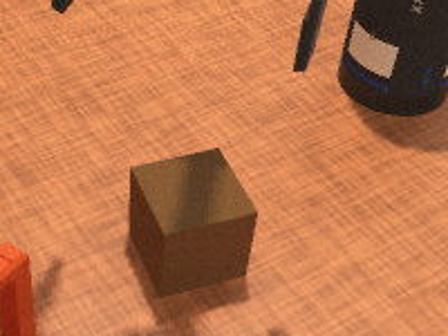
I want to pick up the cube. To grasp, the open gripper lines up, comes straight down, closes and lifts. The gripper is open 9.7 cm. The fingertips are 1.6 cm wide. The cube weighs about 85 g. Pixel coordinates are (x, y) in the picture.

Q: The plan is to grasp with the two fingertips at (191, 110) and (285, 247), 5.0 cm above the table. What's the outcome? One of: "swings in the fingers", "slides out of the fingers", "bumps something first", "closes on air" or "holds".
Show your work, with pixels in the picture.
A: Way in: clear.
Between the pads: nothing. They close 0.4 cm short of it.
Answer: closes on air
